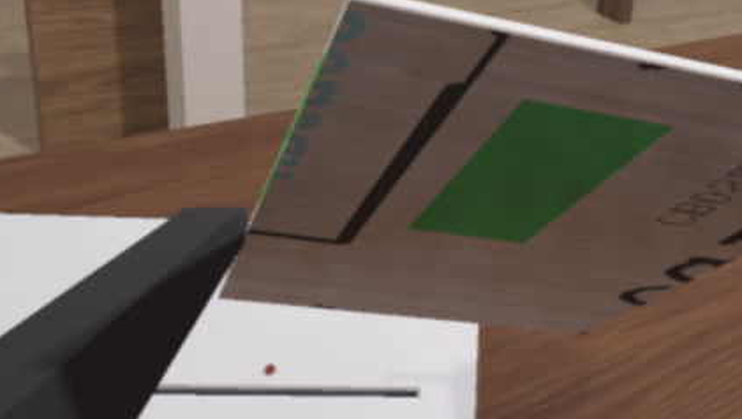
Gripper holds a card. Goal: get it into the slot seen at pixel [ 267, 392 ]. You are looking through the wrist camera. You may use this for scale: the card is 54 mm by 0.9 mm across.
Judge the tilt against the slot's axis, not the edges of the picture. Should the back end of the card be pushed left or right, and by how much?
Left, 16°
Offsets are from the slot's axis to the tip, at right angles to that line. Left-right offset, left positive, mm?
-27 mm
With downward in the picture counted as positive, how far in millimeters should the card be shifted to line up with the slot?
+4 mm
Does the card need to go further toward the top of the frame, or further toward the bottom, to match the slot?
Further toward the bottom
